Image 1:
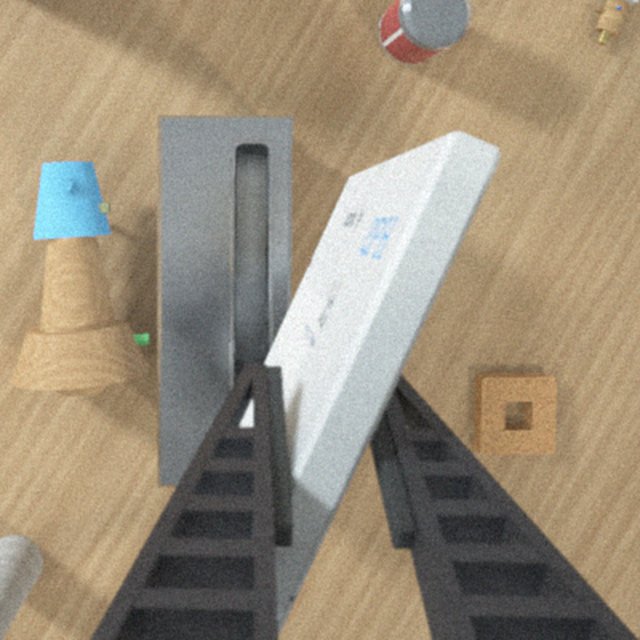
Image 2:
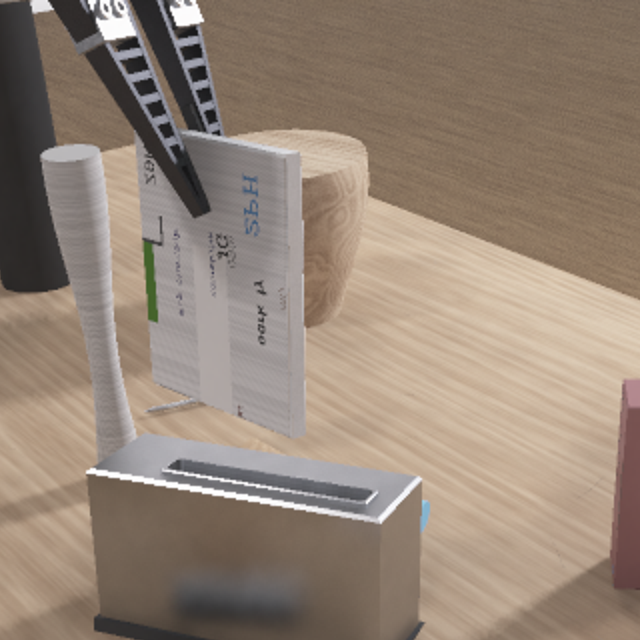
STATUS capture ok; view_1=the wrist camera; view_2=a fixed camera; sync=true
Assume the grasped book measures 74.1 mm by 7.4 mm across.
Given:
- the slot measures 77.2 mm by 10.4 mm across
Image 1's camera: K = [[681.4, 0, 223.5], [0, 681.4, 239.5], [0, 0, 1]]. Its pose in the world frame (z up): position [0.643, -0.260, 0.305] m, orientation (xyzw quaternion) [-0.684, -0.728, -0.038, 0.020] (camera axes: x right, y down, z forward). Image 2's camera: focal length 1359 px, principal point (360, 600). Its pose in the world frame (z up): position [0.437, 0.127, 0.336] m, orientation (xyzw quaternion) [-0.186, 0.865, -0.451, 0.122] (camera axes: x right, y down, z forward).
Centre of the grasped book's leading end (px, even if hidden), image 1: (303, 312)
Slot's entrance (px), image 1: (251, 271)
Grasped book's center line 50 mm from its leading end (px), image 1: (325, 348)
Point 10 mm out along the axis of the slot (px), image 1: (251, 274)
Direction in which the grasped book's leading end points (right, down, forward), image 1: [0.03, -0.03, 1.00]
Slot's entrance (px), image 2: (268, 479)
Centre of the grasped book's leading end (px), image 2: (226, 407)
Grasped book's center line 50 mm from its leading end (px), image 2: (219, 259)
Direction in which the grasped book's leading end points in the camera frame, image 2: [0.00, 0.88, 0.47]
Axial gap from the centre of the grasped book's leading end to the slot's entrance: 30 mm
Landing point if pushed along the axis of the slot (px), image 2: (230, 489)
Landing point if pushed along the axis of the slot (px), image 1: (295, 299)
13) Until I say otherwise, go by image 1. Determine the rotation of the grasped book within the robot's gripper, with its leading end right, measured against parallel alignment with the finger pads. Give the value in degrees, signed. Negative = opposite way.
0
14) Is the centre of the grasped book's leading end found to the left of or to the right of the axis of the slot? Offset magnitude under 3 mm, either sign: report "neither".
Right
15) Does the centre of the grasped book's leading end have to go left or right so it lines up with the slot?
Left
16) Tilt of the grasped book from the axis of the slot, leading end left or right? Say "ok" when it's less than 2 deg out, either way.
ok
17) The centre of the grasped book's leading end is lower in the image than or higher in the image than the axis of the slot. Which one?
Lower
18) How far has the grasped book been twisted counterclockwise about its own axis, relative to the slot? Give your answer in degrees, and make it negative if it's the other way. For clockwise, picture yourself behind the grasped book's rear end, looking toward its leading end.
-24
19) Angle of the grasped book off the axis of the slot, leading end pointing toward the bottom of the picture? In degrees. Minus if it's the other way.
0
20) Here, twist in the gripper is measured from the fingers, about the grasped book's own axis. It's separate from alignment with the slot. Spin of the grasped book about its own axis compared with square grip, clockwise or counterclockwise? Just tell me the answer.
Clockwise
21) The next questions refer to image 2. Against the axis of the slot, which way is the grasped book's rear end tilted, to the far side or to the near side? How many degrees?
0 deg
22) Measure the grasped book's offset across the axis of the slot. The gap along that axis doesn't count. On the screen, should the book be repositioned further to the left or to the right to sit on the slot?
It should be repositioned further to the right.
